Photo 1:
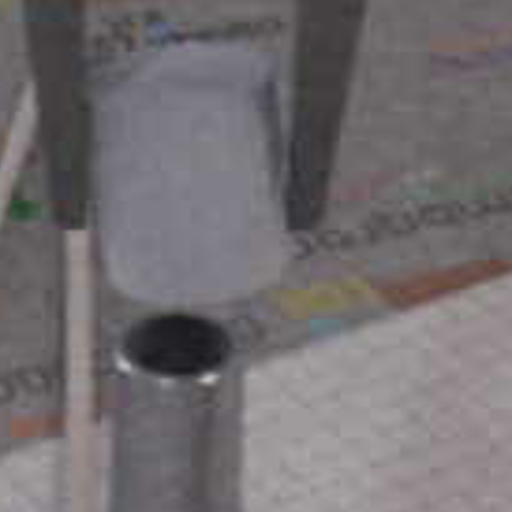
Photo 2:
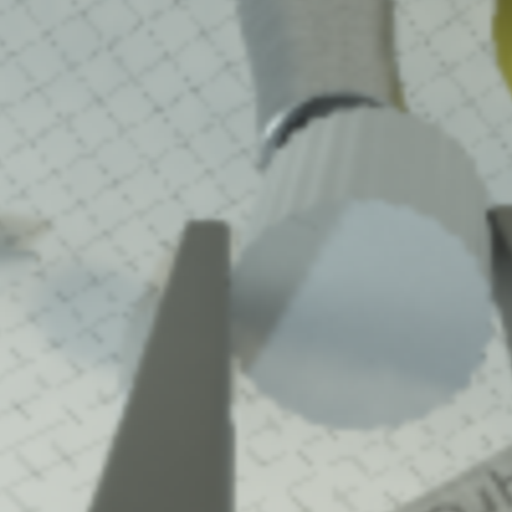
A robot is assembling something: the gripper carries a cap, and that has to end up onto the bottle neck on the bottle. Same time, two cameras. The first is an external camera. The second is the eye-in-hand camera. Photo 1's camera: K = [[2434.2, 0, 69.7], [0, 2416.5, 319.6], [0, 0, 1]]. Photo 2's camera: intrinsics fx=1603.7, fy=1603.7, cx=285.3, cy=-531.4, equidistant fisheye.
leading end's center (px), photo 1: [200, 263]
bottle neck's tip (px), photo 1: [178, 344]
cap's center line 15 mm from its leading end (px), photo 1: [187, 163]
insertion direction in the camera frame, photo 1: [0.01, 0.84, 0.55]
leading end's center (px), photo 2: [372, 212]
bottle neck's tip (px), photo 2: [339, 161]
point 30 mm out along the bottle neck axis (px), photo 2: [359, 289]
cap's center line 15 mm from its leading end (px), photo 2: [365, 266]
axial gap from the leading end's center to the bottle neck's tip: 1.3 cm
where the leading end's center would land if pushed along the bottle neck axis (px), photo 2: [362, 159]
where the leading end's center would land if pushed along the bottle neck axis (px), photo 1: [198, 343]

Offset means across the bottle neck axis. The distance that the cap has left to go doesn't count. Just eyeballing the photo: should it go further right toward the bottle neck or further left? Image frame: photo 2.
It should go further left.

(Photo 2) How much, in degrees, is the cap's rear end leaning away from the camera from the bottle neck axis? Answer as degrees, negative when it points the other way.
-7

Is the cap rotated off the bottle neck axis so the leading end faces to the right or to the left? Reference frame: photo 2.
right

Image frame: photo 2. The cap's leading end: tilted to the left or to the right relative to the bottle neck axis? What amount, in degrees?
7° right

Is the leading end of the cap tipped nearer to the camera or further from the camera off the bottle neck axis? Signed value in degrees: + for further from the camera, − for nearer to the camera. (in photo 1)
-6

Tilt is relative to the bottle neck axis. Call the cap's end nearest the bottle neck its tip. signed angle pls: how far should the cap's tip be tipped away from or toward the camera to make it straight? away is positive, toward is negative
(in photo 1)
+6°
